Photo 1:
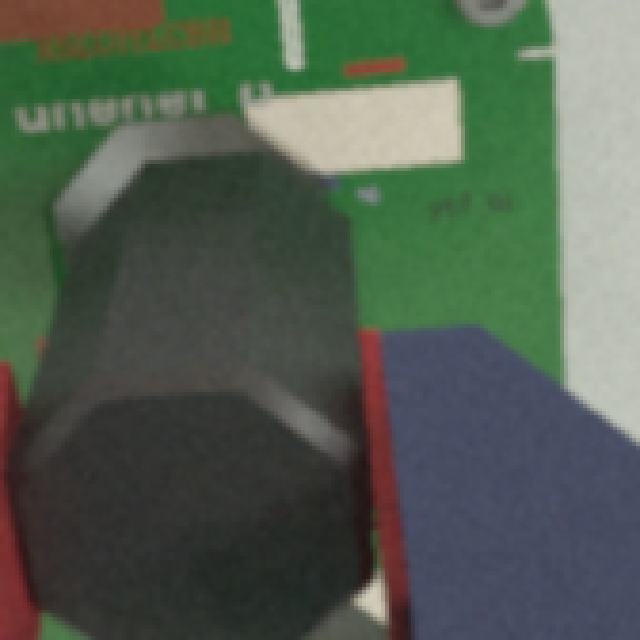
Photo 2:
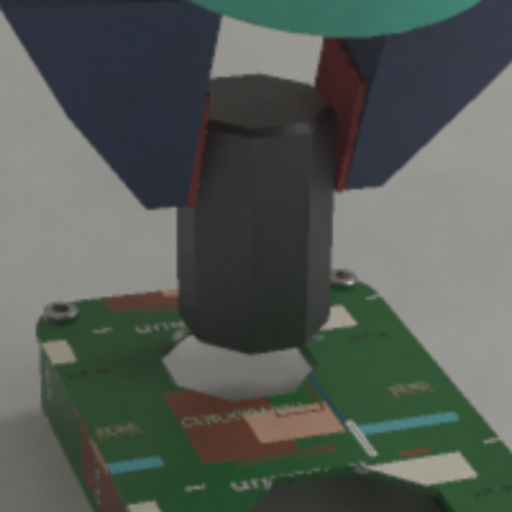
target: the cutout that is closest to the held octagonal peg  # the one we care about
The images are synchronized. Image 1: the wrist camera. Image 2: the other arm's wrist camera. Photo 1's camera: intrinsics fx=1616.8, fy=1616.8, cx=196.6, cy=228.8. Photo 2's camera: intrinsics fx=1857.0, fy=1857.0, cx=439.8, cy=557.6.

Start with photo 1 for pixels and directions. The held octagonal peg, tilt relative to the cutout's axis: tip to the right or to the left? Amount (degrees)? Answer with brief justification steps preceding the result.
Tip at (219, 277)
30 mm back along its center line: (199, 456)
If it were straight, that would be at (209, 462)
The difference has a component of 10.9 px to the left
At about 13.95 px/mm, that's 10.9 / 13.95 = 0.8 mm
Its back end leans asin(0.8 / 30) = 2° that way, so its tip points to the right
So: 2 degrees right

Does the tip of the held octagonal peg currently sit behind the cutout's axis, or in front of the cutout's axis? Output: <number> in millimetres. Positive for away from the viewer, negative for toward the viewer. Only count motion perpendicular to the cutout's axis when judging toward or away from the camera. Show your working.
Photo 1: tip at (219, 277), cutout at (192, 246)
Photo 2: tip at (253, 322), cutout at (237, 358)
Let g be the gap along the axis, d the offset away from photo 1's camera, and s the offset to the right in photo 1
s ≈ 2.7 mm
In photo 1 it looks 2.5 mm out along the axis: 0.43 g + 0.9 d - 0.02 s = 2.5
In photo 2 it looks 6.4 mm out along the axis: 0.87 g - 0.49 d + 0.08 s = 6.4
Solving: g = 6.9 mm, d = -0.4 mm
So: -0.4
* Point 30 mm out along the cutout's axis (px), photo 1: (176, 415)
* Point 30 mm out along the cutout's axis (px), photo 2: (243, 200)
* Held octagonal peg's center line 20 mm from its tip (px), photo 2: (254, 215)
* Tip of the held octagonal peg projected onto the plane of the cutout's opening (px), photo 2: (252, 356)
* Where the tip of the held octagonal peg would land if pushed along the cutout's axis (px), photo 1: (221, 244)
